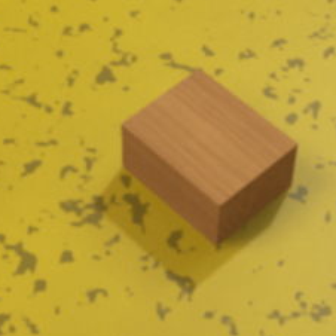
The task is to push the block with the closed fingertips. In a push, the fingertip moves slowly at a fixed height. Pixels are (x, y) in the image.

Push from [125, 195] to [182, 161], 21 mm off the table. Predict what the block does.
It slides along with almost no turn.
